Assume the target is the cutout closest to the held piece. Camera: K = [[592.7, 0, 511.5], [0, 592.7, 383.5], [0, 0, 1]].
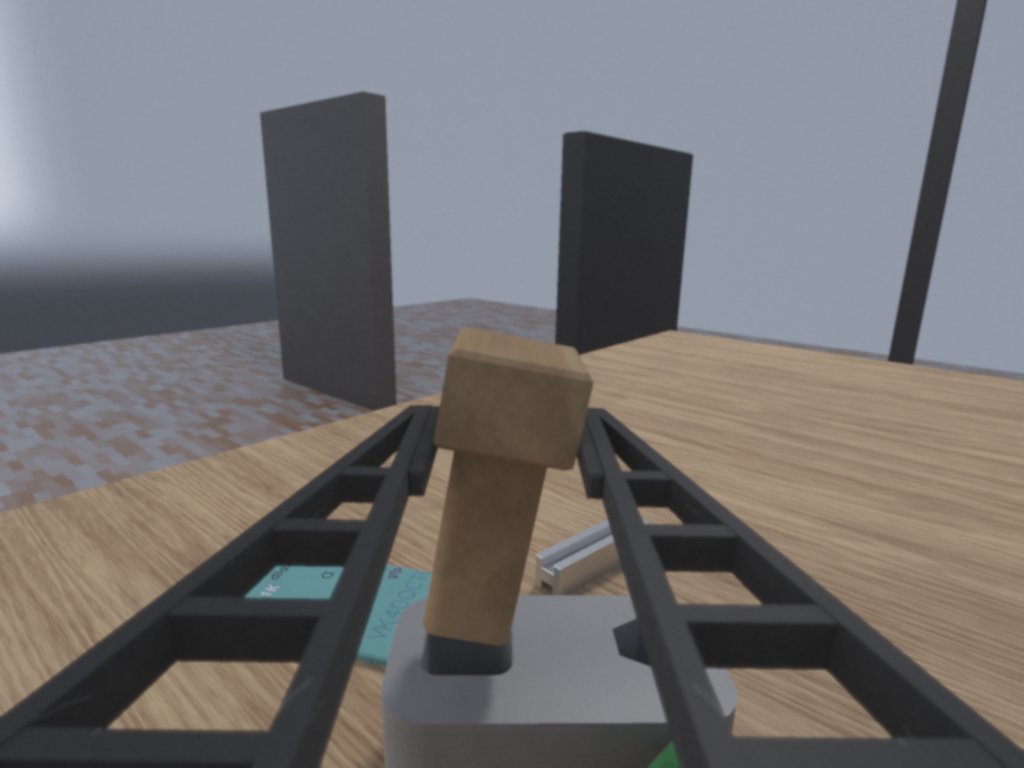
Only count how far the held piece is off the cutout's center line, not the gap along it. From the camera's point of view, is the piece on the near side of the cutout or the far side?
The near side.

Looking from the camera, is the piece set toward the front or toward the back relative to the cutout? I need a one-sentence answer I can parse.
It is set toward the front.

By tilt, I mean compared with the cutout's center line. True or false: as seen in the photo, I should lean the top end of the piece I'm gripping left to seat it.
True

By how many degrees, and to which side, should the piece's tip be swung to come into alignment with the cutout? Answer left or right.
10 degrees, right

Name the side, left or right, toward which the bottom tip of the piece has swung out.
left
